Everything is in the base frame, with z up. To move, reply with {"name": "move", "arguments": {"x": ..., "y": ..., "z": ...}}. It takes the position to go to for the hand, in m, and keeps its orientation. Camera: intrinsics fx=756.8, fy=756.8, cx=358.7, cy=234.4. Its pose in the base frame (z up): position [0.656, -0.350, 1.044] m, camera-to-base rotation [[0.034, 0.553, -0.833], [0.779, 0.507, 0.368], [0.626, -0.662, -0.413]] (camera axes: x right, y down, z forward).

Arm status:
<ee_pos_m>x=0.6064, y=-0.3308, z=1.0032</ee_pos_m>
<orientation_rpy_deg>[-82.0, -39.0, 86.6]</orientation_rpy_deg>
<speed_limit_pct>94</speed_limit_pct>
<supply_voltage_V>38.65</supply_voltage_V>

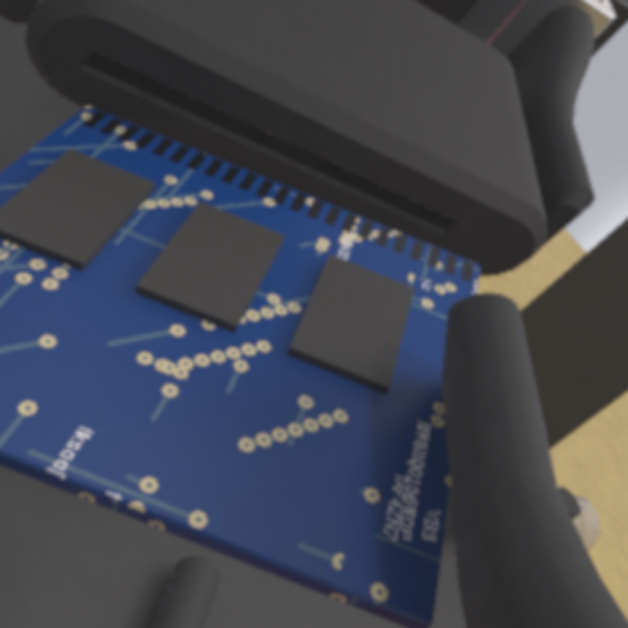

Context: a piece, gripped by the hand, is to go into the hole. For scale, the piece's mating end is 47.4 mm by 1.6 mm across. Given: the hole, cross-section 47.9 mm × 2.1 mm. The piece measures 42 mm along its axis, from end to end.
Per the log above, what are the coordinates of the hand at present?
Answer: x=0.6064, y=-0.3308, z=1.0032

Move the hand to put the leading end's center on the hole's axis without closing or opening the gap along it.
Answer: {"name": "move", "arguments": {"x": 0.6064, "y": -0.3308, "z": 1.0031}}

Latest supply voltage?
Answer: 38.65 V
